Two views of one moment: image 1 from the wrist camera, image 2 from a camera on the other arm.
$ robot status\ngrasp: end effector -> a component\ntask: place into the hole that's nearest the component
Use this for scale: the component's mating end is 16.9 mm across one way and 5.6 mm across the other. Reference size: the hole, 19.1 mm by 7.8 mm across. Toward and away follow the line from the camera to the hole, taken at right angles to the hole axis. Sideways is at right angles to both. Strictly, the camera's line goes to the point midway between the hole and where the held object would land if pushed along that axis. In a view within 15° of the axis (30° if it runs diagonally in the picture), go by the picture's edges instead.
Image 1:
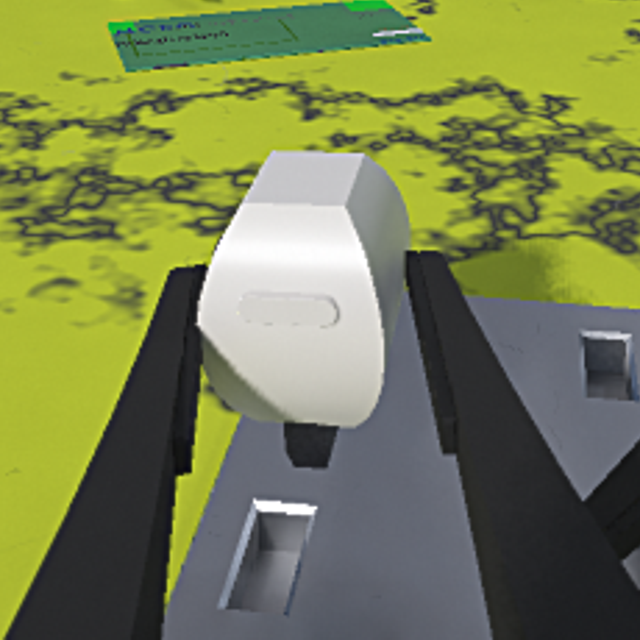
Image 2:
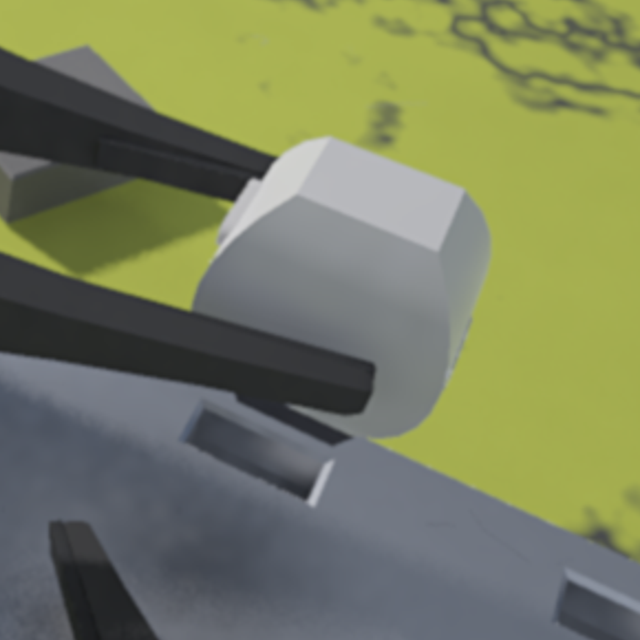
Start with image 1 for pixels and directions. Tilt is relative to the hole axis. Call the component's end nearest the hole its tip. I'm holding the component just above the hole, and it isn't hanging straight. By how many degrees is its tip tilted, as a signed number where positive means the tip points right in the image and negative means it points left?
2.2°
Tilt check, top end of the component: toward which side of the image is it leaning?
Left
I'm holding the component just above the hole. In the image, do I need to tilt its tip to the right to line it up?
No
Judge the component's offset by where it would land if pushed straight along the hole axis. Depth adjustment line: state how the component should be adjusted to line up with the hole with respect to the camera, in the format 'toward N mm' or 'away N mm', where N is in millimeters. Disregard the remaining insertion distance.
toward 1 mm
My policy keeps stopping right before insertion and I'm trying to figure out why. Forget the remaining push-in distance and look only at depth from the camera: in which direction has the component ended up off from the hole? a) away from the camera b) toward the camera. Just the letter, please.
a
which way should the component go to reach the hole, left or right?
left
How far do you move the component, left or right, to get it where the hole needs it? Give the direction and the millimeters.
7 mm left
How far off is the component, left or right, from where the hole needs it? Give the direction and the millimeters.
7 mm right
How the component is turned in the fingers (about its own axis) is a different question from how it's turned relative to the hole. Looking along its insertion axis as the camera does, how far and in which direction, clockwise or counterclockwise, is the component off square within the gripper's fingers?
It's 12.6° clockwise off square in the fingers.
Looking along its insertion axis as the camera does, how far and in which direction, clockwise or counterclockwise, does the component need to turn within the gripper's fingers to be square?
It needs to turn 12.6° counterclockwise in the fingers.
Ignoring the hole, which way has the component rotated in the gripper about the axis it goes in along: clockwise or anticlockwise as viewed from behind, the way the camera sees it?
clockwise
